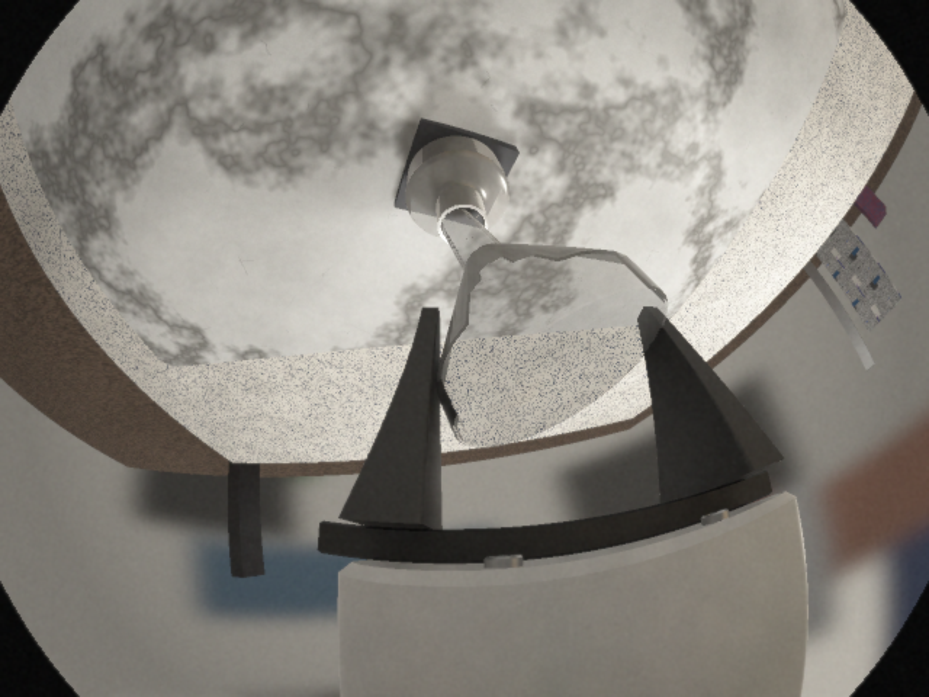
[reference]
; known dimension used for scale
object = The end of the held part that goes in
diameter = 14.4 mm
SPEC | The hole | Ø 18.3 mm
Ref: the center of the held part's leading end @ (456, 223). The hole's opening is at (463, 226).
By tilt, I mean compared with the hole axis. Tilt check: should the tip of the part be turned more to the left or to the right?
right
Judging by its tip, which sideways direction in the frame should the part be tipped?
Right
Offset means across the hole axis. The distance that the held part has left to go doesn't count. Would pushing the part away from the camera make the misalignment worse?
No
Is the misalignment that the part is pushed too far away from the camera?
No
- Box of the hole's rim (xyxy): [441, 207, 485, 243]
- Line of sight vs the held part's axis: 37 degrees
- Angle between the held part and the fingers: 22 degrees
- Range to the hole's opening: 13.6 cm
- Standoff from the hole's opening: 17.5 mm
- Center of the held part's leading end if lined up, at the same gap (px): (467, 251)
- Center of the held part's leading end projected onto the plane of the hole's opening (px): (453, 200)
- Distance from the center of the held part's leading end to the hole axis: 13.3 mm
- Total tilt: 17 degrees
